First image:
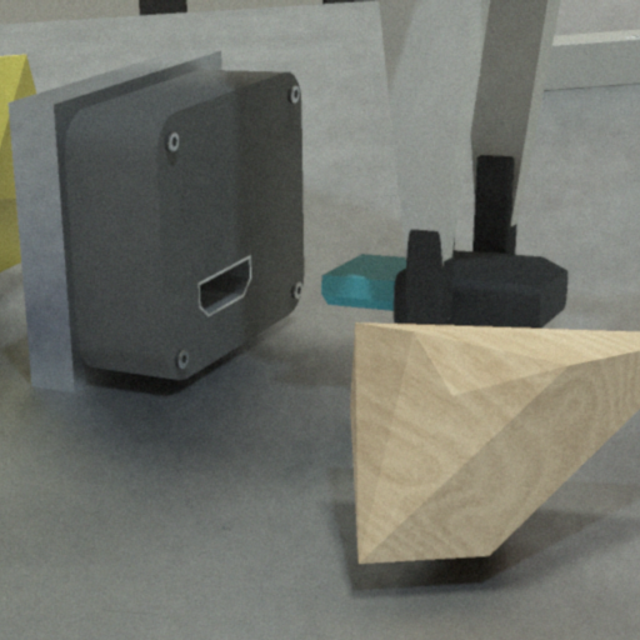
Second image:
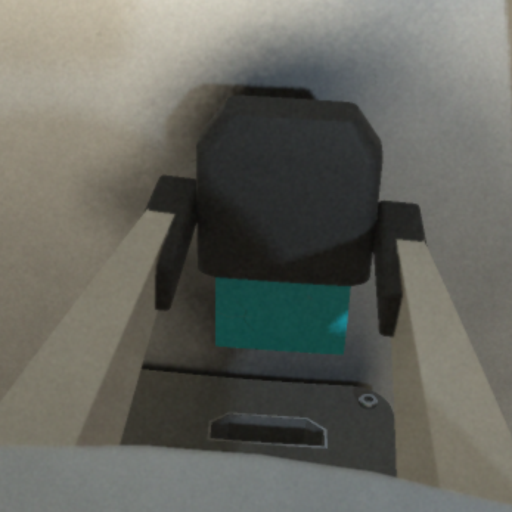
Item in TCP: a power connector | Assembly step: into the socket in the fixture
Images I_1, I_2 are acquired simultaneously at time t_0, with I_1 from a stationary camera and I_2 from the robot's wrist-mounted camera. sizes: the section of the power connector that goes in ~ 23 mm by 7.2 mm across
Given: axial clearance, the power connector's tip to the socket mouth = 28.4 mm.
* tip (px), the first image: (341, 280)
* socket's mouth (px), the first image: (225, 287)
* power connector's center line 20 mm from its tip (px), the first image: (431, 288)
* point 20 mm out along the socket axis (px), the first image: (306, 296)
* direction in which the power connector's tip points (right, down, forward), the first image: [-0.86, -0.14, 0.49]
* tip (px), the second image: (280, 339)
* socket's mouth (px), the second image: (267, 429)
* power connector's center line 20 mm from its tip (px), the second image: (285, 247)
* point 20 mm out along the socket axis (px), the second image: (276, 358)
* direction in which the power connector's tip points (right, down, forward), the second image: [-0.04, 0.92, 0.38]
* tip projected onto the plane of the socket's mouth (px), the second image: (267, 444)
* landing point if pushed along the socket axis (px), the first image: (224, 268)

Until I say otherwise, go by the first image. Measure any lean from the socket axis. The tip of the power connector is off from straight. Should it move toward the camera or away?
away

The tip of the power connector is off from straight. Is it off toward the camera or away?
toward

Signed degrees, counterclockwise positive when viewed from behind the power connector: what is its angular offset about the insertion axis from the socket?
-4

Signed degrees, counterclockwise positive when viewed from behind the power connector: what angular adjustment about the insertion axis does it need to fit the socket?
+4

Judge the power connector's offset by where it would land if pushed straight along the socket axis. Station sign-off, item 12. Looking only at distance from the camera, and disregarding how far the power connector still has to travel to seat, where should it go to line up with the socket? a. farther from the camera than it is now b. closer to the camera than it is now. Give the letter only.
a

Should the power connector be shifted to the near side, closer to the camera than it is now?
No

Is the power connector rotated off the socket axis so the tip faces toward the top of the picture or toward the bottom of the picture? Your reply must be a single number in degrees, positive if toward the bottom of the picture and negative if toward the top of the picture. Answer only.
1

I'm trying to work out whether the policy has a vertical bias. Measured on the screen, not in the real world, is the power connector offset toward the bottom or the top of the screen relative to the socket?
Top

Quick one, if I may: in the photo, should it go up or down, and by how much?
Down, 4.2 mm

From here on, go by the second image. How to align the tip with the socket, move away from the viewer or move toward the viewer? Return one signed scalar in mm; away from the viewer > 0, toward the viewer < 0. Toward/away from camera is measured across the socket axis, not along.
4.4

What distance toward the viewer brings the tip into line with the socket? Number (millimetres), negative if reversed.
-4.4
